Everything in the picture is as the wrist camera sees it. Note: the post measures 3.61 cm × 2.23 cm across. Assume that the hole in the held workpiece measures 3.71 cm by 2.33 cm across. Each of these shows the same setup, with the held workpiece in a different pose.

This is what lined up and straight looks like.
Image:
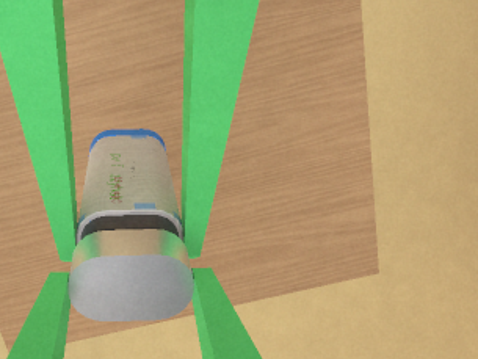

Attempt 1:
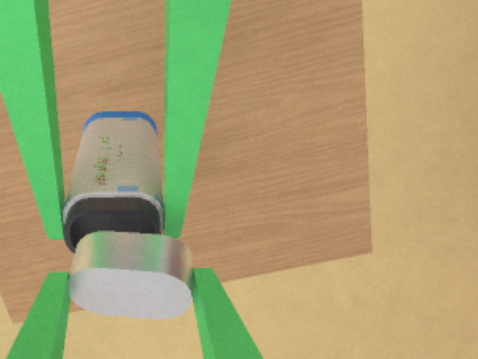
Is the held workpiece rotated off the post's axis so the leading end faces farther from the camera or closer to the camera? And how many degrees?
13 degrees closer

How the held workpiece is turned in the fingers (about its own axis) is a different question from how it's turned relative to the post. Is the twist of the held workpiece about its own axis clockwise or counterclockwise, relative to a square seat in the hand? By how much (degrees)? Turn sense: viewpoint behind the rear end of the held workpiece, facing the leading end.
1 degree counterclockwise

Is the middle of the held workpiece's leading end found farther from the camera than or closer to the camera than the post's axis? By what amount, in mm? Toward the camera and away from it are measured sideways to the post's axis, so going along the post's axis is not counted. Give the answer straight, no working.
2 mm closer

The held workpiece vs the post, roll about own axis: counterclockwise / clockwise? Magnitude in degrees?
0 degrees

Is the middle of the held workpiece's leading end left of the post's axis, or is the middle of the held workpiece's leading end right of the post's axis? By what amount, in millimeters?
8 mm right

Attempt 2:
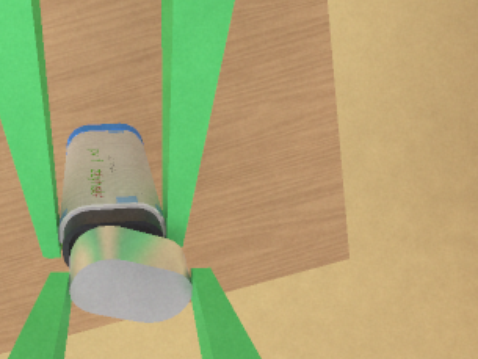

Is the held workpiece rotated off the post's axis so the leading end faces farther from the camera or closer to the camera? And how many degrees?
10 degrees closer

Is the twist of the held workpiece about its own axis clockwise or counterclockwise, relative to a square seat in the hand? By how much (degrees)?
24 degrees clockwise

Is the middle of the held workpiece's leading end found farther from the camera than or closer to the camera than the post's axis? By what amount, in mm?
1 mm farther

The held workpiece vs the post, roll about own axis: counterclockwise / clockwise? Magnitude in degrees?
23 degrees clockwise

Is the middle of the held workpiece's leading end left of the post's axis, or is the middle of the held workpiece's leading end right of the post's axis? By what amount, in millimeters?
5 mm right

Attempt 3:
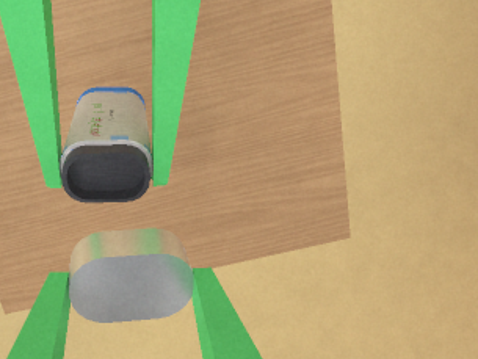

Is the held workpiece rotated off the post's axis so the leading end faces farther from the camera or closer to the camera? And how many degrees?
0 degrees

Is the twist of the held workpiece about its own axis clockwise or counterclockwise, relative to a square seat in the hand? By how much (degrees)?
0 degrees

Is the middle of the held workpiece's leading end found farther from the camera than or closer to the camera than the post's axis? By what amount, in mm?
12 mm farther

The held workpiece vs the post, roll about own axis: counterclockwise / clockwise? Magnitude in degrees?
0 degrees

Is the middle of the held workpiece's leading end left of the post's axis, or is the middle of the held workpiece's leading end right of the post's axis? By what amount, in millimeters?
9 mm right

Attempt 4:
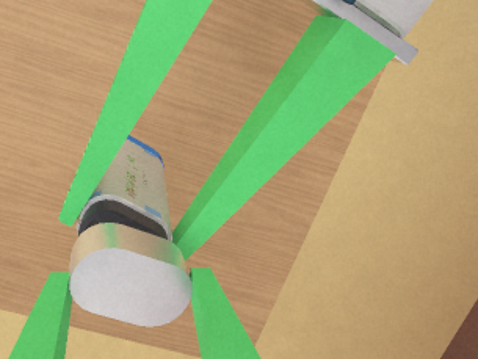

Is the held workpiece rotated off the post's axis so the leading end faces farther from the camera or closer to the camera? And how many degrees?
3 degrees closer

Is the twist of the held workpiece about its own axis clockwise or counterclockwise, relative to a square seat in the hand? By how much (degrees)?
25 degrees clockwise

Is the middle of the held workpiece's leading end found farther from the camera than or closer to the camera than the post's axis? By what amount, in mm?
4 mm closer

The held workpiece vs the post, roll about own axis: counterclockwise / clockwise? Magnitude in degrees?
6 degrees counterclockwise

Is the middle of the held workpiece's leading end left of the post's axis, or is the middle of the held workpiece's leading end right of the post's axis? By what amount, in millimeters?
2 mm right

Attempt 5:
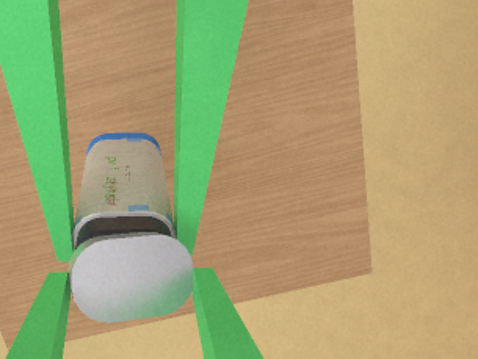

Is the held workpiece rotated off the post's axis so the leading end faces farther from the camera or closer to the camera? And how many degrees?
28 degrees farther

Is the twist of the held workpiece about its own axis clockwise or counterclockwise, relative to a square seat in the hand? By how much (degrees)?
3 degrees counterclockwise

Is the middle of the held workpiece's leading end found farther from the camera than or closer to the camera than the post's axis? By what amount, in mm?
0 mm

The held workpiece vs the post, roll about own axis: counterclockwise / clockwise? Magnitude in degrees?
0 degrees

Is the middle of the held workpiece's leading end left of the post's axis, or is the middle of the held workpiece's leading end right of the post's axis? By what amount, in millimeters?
0 mm
